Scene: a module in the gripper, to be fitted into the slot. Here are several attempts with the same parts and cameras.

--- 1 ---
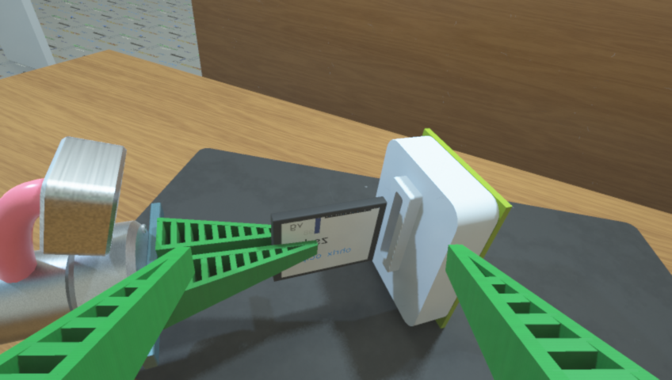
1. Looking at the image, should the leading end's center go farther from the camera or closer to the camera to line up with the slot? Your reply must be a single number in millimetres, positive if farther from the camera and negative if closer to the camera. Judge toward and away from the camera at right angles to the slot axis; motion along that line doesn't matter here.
0.0

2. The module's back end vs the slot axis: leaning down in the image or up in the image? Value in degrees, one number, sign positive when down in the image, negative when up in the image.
0

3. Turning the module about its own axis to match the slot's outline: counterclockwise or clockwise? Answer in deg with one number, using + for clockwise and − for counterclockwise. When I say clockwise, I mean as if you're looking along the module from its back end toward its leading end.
0

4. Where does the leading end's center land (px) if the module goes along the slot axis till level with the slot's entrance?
[390, 227]

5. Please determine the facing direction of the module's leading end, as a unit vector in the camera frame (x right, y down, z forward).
[0.94, -0.13, 0.32]

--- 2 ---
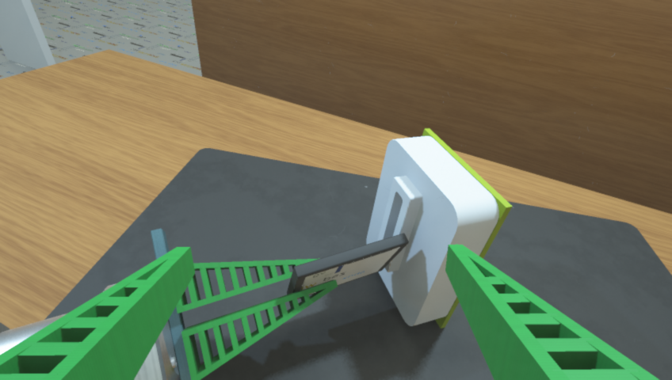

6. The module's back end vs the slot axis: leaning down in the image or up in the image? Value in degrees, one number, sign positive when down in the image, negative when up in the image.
5

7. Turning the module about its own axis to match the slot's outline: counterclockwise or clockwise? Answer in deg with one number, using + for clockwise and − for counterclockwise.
-21

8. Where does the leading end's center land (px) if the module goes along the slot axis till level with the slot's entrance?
[394, 252]

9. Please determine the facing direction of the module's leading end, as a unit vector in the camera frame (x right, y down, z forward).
[0.91, -0.22, 0.34]

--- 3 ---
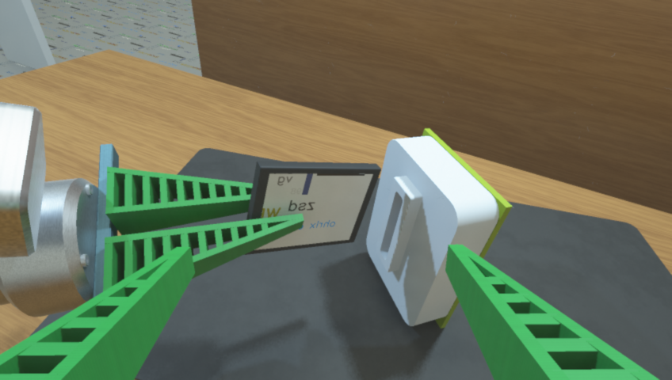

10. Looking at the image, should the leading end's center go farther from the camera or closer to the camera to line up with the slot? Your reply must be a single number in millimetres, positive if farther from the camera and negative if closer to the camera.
18.9

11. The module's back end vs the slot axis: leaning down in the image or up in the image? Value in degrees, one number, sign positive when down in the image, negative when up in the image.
-5

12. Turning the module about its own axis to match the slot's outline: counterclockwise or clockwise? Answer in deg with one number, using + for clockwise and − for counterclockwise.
4

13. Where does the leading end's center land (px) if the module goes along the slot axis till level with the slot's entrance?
[398, 199]

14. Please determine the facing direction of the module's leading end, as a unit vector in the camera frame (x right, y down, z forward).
[0.86, -0.02, 0.51]

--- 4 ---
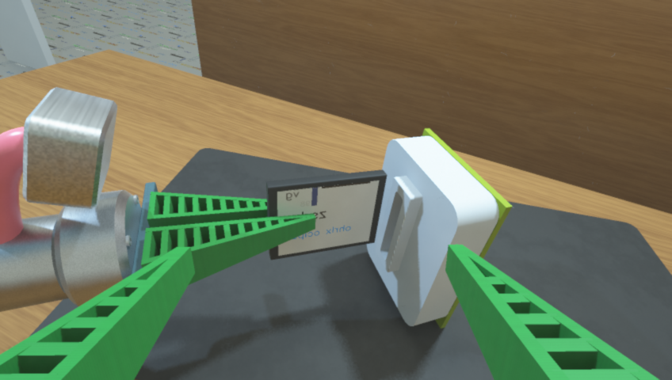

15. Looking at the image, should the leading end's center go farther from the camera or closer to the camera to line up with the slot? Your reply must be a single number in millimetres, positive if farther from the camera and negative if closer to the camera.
9.9

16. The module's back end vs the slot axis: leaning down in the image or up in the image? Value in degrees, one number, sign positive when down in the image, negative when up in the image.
-2

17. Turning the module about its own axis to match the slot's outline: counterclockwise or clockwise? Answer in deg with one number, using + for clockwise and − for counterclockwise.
5

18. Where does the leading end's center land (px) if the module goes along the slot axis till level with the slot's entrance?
[393, 205]

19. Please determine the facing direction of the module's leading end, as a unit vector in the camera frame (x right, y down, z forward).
[0.95, -0.11, 0.29]

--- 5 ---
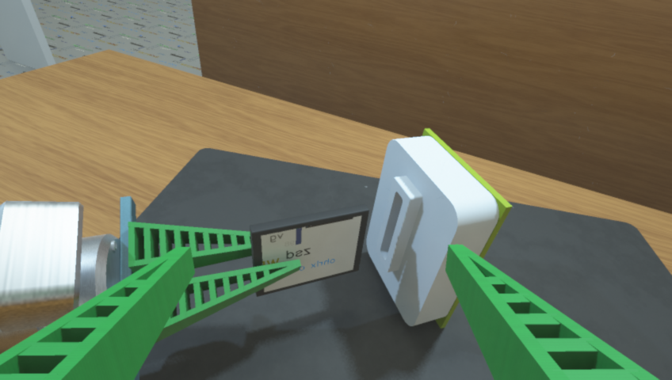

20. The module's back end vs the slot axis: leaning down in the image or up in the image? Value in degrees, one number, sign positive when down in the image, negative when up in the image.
1

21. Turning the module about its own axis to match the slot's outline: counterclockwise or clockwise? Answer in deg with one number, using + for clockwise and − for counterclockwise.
3

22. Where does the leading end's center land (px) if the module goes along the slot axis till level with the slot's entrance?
[391, 233]

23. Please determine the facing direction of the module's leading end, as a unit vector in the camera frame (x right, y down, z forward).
[0.93, -0.15, 0.34]

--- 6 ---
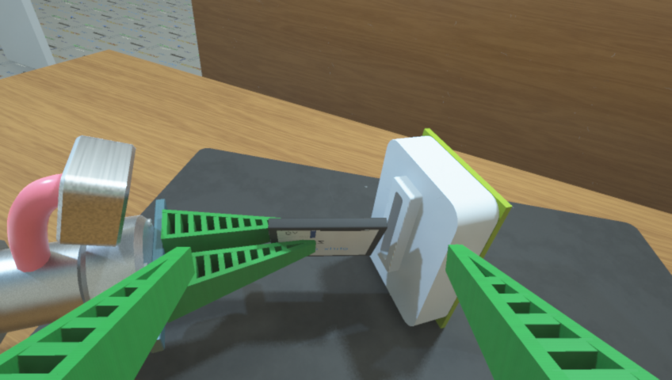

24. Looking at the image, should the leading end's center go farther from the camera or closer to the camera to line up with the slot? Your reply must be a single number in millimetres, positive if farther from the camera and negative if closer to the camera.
-1.6

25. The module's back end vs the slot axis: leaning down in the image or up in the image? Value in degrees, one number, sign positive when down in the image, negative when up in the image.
-10

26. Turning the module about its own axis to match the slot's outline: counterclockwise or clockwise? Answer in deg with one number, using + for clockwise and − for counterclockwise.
-23

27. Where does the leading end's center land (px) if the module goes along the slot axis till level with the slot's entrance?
[391, 235]

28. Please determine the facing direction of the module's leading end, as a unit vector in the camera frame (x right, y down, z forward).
[0.99, 0.01, 0.11]

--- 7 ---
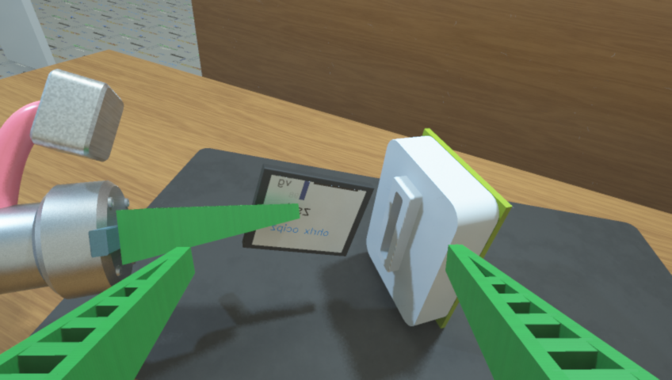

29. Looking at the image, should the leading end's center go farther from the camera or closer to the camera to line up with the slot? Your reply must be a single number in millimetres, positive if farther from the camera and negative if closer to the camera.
-2.6

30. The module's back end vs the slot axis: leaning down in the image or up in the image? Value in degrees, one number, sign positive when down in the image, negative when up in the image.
-15

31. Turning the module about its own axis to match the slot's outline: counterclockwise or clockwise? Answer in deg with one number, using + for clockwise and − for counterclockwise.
10

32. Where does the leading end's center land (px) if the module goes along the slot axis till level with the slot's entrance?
[386, 216]

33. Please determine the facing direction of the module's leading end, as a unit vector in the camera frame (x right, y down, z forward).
[0.90, 0.15, 0.40]

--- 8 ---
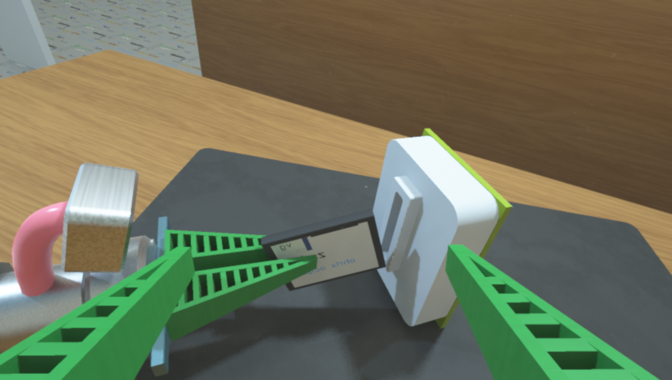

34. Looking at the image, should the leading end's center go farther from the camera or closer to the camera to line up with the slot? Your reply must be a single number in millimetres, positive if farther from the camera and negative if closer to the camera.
4.5

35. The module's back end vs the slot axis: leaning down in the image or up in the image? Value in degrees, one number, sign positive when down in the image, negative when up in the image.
3

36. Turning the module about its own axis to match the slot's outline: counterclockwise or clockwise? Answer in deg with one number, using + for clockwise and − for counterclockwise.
0

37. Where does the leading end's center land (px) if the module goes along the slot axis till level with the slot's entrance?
[395, 236]

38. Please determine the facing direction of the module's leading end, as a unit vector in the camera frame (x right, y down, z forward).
[0.97, -0.26, -0.06]
